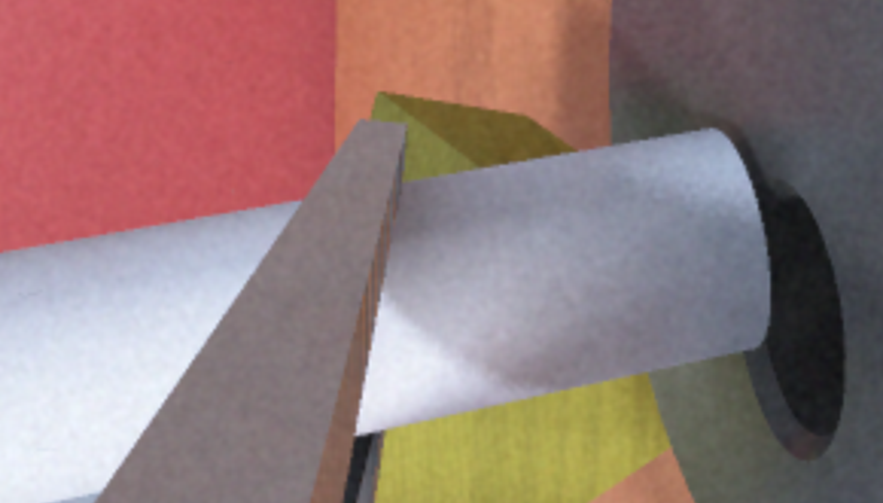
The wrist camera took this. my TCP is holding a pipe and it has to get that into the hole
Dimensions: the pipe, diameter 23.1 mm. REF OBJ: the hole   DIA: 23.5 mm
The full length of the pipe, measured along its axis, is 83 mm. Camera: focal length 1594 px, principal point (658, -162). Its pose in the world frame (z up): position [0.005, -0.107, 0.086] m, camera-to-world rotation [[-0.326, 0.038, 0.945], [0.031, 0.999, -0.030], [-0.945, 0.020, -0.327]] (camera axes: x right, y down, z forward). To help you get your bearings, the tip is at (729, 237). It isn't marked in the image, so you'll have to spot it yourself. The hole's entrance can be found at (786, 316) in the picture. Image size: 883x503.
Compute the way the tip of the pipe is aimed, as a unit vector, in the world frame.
[-0.04, -0.09, -1.00]

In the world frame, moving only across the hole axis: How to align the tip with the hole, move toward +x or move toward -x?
-x

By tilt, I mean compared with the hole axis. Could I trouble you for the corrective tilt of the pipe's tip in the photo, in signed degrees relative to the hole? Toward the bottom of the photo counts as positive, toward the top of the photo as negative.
+4°

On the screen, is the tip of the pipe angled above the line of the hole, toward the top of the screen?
Yes

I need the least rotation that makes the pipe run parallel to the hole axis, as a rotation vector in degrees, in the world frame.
[5, -2, 0]

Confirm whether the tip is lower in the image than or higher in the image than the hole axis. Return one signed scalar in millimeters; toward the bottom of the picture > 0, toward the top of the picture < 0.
-8.5

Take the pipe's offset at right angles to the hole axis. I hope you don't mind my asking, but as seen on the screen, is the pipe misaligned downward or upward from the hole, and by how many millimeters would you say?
Upward, 8.5 mm

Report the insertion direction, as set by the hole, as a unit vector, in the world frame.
[0.00, 0.00, -1.00]

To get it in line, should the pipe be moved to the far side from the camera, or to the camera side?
To the camera side, 8.7 mm.

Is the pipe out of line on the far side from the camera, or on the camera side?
On the far side from the camera, 8.7 mm.

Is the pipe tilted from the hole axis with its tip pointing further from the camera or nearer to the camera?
Nearer

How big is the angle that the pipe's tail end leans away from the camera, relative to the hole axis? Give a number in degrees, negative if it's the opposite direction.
3
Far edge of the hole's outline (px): (744, 318)
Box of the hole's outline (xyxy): [742, 197, 836, 439]
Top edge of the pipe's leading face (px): (708, 129)
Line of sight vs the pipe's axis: 73 degrees
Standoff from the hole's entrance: 1.7 mm
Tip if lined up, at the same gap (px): (770, 318)
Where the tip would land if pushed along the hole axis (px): (744, 235)
